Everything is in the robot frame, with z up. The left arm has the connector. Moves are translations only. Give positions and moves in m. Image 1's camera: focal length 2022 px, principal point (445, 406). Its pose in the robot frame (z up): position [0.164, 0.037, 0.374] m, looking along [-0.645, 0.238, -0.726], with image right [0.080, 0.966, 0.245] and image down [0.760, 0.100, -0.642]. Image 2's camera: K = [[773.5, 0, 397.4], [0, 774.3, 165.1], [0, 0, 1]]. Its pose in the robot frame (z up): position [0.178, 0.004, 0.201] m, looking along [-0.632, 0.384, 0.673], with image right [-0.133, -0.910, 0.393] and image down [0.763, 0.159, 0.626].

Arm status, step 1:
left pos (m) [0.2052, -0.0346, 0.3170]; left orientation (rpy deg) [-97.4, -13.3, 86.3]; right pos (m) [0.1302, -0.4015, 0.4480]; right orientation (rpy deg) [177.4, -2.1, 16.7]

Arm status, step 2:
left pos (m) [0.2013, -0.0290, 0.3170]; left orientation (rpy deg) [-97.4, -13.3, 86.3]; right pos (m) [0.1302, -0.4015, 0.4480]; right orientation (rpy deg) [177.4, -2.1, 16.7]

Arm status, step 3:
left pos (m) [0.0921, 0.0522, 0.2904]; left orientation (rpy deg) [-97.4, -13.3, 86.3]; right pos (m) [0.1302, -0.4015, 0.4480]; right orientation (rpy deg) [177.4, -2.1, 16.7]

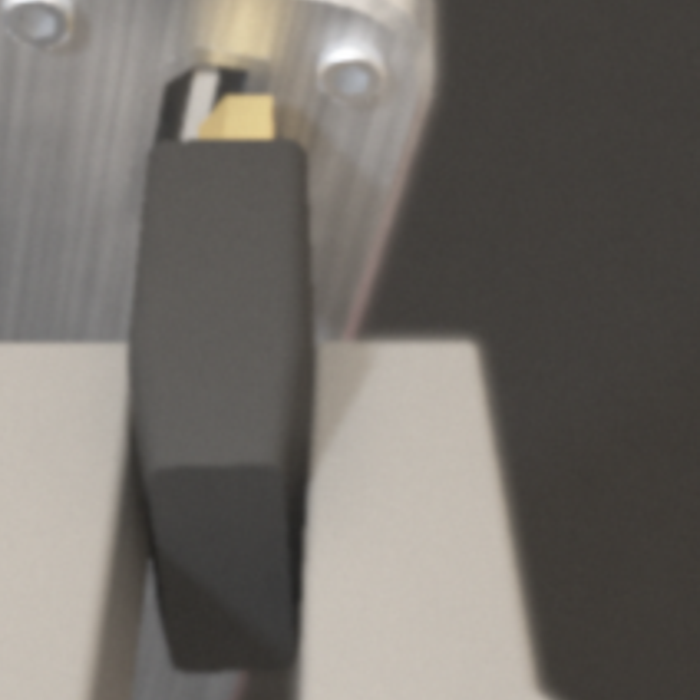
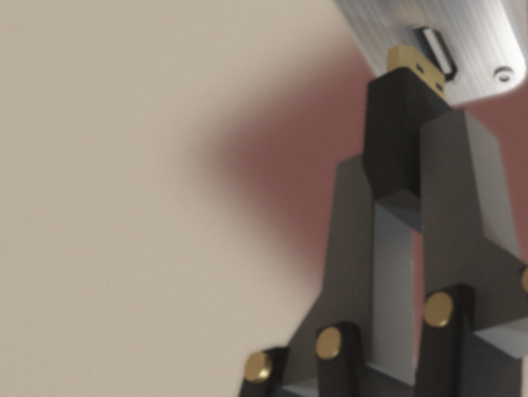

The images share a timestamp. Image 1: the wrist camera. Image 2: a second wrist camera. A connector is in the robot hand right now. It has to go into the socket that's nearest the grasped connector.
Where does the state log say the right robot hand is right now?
[0.1302, -0.4015, 0.4480]
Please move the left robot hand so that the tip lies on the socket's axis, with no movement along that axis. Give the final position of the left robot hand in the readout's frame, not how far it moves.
[0.0919, 0.0489, 0.2908]
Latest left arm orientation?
[-97.4, -13.3, 86.3]
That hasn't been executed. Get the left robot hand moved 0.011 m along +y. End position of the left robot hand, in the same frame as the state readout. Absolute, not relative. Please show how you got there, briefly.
Now at [0.0921, 0.0522, 0.2904]
Move by [0.0000, 0.0110, 0.0000]
x: 0.0921 + 0.0000 = 0.0921
y: 0.0522 + 0.0110 = 0.0632
z: 0.2904 + 0.0000 = 0.2904
Answer: [0.0921, 0.0632, 0.2904]
